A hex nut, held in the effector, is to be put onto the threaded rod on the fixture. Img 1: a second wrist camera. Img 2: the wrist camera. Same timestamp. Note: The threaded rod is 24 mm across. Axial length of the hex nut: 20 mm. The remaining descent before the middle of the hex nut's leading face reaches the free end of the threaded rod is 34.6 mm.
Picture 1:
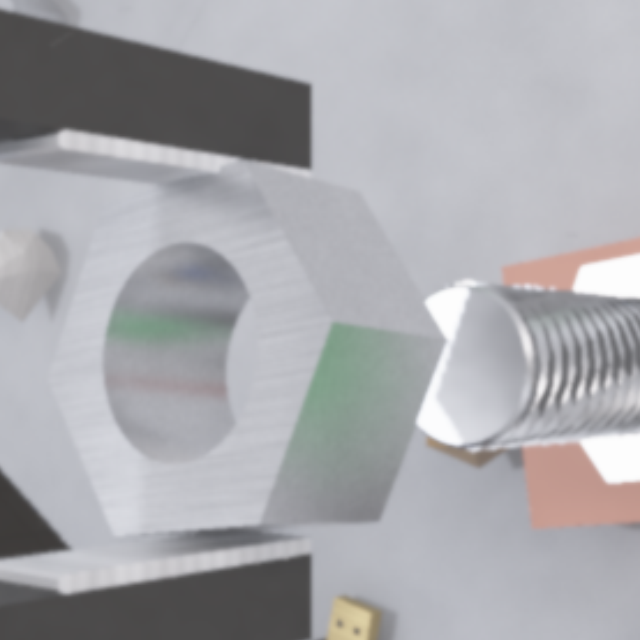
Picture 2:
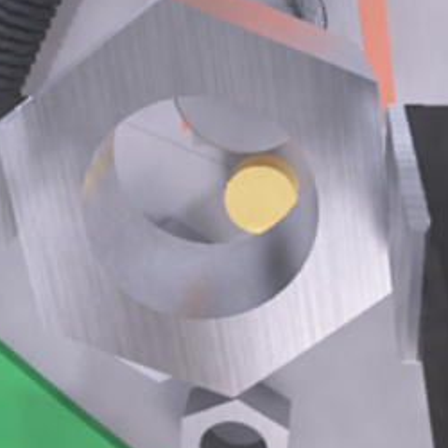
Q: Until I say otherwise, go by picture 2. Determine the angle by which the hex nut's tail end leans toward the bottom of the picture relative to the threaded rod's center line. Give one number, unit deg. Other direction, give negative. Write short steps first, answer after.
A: Leading end at [211, 152]
20 mm back along its center line: [199, 211]
If it were straight, that would be at [184, 212]
The difference has a component of 0.3 px toward the top of the picture
At about 9.2 px/mm, that's 0.3 / 9.2 = 0.0 mm
Its tail end leans asin(0.0 / 20) = 0° that way
Answer: 0

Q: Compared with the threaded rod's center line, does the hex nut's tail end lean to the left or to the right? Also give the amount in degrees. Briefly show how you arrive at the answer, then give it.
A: Leading end at [211, 152]
20 mm back along its center line: [199, 211]
If it were straight, that would be at [184, 212]
The difference has a component of 15.0 px to the right
At about 9.69 px/mm, that's 15.0 / 9.69 = 1.5 mm
Its tail end leans asin(1.5 / 20) = 4° that way, so its leading end points to the left
Answer: right, 4°
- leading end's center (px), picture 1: [298, 366]
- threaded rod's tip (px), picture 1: [459, 366]
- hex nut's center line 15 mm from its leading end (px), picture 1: [211, 356]
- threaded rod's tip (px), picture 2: [242, 85]
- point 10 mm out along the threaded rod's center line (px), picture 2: [234, 100]
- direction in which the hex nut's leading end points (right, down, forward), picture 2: [-0.06, -0.30, 0.95]
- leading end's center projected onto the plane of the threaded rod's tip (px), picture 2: [242, 86]
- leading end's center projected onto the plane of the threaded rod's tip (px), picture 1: [460, 366]

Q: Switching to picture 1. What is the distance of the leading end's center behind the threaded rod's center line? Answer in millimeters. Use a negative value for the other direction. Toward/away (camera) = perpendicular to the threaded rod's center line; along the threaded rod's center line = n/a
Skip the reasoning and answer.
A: -0.2
